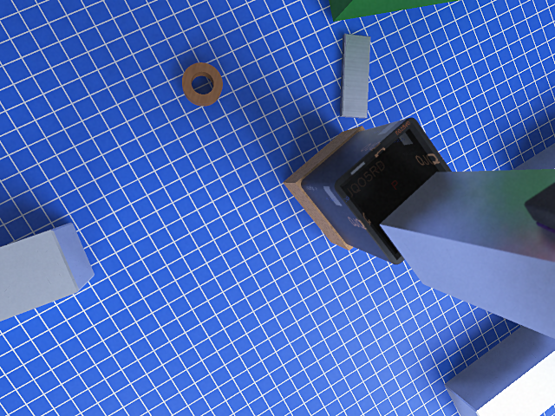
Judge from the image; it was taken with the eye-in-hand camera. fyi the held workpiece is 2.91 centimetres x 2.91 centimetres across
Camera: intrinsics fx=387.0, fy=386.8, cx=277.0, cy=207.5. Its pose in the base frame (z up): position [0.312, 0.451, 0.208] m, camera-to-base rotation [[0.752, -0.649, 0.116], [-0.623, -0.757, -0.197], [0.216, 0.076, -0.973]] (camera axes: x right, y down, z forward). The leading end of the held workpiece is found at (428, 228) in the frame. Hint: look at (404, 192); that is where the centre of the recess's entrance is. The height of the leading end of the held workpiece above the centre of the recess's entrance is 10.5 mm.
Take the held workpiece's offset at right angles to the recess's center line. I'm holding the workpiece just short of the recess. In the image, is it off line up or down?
down
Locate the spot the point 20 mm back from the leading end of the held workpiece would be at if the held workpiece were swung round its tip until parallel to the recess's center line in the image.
(466, 236)
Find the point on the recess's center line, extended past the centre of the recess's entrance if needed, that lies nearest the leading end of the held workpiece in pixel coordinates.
(420, 193)
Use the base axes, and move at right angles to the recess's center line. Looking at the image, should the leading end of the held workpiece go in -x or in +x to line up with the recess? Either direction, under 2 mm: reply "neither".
+x
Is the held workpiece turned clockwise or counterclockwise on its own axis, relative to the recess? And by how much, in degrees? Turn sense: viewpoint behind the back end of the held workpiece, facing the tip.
1° clockwise
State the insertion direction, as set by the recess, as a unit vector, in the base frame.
[0.00, 0.00, -1.00]
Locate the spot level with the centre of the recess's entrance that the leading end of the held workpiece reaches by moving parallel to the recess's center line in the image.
(412, 224)
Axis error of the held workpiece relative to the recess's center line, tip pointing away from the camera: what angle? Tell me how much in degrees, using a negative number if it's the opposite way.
-3
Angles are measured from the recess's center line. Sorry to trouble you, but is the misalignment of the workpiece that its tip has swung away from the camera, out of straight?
No
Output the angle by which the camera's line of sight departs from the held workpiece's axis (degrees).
37
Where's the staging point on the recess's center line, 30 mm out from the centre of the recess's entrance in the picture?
(455, 195)
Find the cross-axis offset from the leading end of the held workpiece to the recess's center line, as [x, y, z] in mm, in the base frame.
[5.3, 12.3, 0.0]
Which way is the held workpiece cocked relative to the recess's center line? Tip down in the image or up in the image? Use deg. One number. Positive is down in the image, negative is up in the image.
1
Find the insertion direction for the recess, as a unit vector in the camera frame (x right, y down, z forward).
[-0.22, -0.08, 0.97]
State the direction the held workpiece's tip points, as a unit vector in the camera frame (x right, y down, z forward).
[-0.26, -0.07, 0.96]
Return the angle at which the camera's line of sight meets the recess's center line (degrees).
31
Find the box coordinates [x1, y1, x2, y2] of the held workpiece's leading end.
[381, 175, 472, 280]
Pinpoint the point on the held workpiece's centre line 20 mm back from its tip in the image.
(468, 235)
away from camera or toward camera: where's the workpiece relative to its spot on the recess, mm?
away from camera, 5.6 mm
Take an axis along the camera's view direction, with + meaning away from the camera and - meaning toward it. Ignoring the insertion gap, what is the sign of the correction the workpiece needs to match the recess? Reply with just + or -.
-
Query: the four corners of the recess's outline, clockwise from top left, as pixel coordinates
(344, 186), (411, 127), (459, 197), (397, 255)
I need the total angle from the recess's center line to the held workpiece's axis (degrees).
3
